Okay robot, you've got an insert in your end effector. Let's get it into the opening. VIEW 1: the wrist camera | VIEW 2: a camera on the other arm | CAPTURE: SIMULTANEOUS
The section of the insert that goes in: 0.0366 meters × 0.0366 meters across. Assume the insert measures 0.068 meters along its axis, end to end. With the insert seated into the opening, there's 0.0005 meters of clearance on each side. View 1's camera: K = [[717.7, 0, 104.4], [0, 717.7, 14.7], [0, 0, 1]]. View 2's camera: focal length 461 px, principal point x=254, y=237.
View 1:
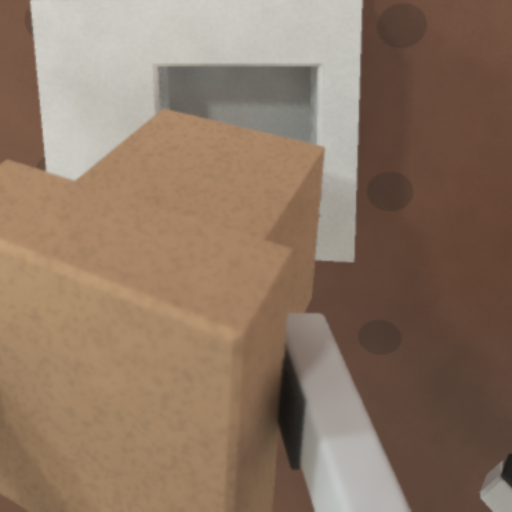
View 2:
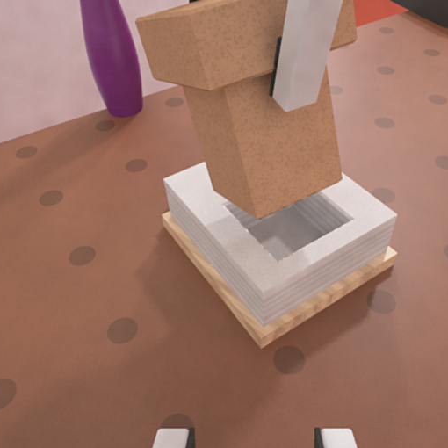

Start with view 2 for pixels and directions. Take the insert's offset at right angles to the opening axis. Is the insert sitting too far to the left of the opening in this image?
Yes
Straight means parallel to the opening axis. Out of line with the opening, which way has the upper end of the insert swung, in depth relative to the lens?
Away from the lens
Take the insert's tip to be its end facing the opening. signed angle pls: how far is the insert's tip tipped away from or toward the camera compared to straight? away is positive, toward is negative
-16°
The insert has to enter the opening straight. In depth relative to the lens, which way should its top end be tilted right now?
Toward the lens
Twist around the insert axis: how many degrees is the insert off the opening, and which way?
4°, clockwise
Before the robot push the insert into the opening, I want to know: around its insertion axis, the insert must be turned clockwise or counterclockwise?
Counterclockwise
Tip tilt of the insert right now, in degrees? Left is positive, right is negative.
-13°
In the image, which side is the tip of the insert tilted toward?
Right
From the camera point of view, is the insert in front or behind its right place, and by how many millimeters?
In front, 4.1 mm
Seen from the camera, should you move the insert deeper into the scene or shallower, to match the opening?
Deeper
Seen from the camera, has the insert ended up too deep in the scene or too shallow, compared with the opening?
Too shallow
